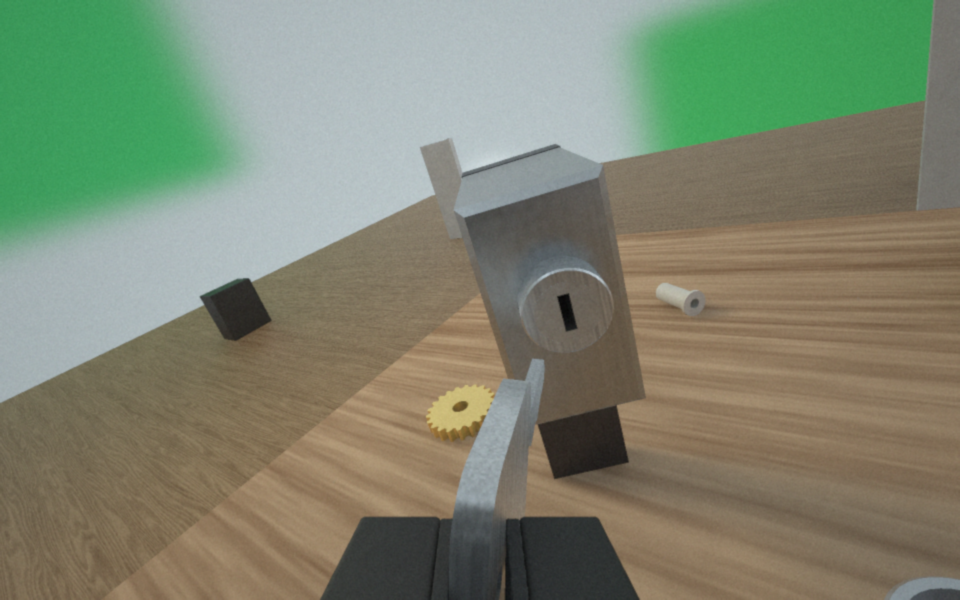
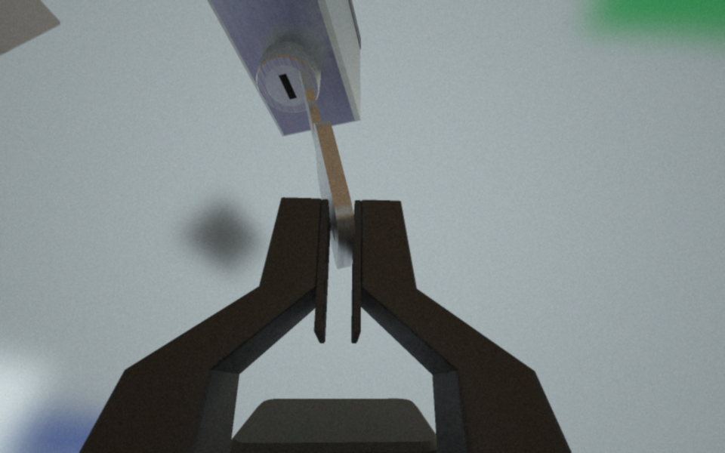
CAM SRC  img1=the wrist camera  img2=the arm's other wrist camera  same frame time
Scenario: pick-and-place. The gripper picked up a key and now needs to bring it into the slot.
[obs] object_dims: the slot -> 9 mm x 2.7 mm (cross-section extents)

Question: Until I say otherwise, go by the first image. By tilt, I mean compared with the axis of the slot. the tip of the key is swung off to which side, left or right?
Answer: right

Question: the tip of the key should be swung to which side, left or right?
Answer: left

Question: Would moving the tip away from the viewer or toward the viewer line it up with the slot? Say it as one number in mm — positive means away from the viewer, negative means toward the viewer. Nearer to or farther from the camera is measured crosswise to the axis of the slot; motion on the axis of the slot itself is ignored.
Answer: -7.2

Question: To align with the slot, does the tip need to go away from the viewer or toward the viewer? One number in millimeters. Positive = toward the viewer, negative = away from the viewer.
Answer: 7.2

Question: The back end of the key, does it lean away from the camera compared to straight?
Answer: No

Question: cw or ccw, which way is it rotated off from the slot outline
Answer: cw
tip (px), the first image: [538, 373]
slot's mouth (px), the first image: [567, 312]
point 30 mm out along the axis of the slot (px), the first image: [602, 392]
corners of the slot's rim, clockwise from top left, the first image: [556, 296], [569, 292], [577, 328], [565, 331]
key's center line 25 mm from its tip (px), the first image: [521, 437]
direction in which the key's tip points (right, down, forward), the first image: [0.23, -0.25, 0.94]
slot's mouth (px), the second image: [287, 86]
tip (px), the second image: [303, 73]
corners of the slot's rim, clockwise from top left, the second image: [278, 75], [286, 73], [297, 97], [289, 99]
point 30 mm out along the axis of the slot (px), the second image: [275, 149]
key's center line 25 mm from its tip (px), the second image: [318, 138]
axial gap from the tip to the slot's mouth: 8.4 mm
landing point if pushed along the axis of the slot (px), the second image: [306, 57]
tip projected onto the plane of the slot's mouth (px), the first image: [534, 353]
